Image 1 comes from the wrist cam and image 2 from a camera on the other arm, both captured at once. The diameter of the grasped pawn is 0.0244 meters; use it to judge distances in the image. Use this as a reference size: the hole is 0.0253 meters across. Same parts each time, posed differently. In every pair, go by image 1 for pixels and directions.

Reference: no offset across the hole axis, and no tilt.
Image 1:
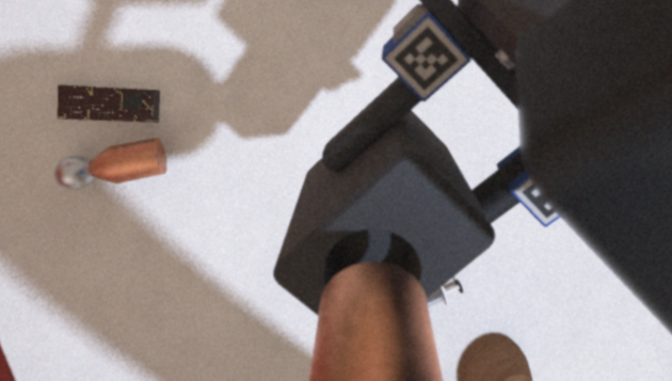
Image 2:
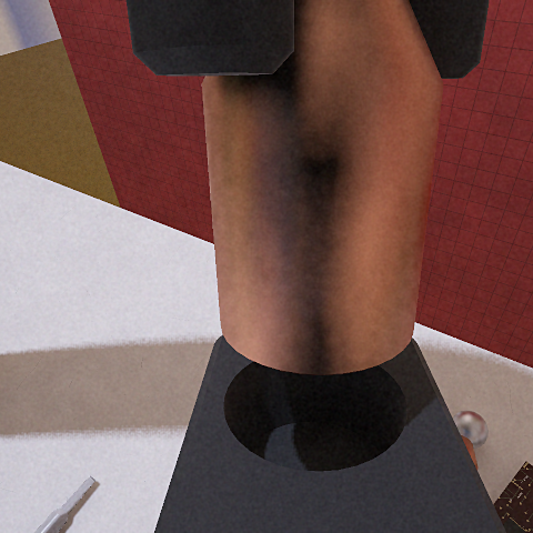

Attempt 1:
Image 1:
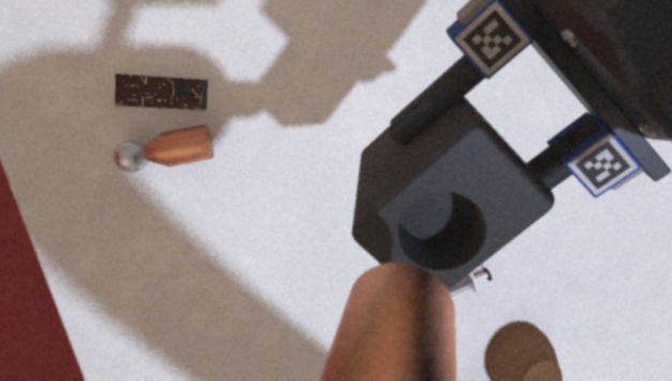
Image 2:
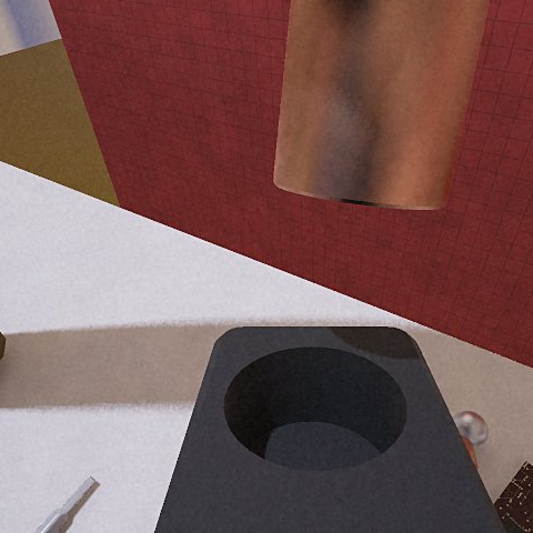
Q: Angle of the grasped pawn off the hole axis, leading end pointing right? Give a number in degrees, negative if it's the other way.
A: 9
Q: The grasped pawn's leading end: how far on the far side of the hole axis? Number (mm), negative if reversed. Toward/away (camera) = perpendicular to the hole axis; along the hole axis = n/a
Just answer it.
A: 1.7
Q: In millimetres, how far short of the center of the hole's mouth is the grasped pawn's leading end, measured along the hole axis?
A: 26.0 mm

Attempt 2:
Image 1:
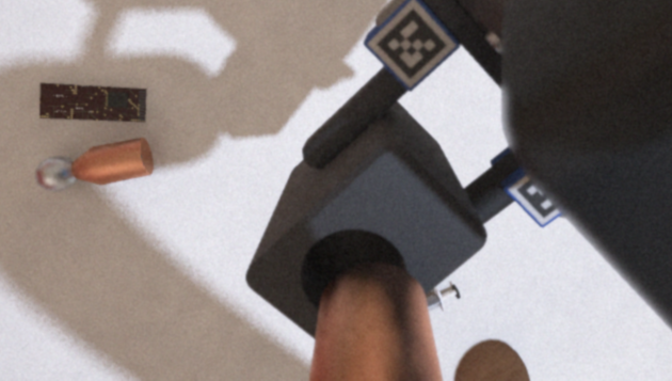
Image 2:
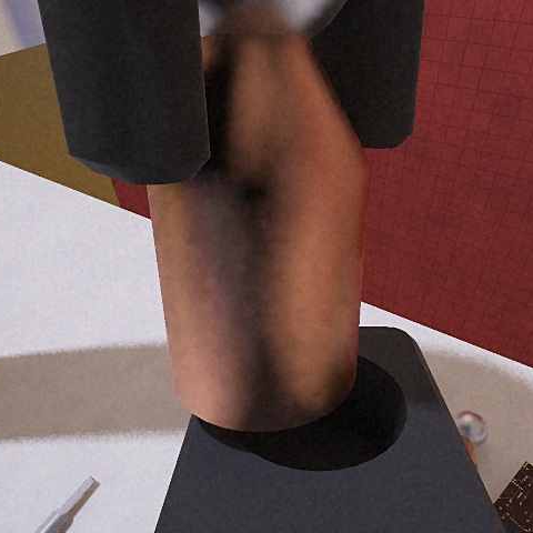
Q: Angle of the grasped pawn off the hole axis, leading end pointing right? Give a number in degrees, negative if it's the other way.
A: 0
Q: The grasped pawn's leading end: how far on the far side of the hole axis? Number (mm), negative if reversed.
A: 4.9
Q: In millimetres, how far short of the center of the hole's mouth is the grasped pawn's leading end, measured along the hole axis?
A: 4.7 mm

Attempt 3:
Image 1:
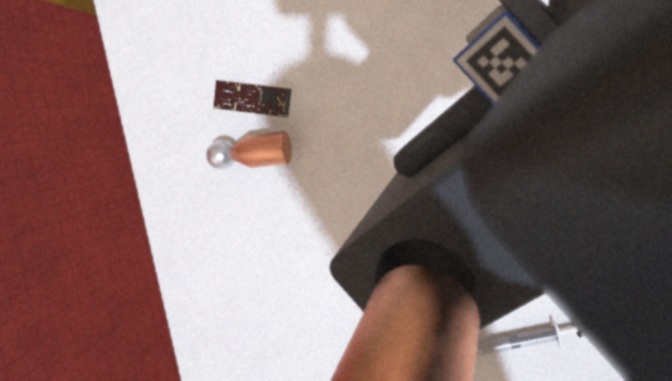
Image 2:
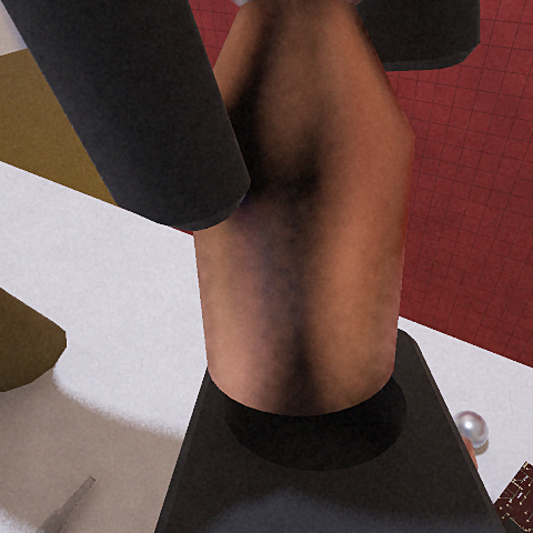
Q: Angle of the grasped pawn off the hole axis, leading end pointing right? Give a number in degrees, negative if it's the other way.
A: -1
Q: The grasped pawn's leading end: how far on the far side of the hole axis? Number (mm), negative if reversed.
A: 0.8
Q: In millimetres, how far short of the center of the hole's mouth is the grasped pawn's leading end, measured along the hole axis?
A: 7.4 mm
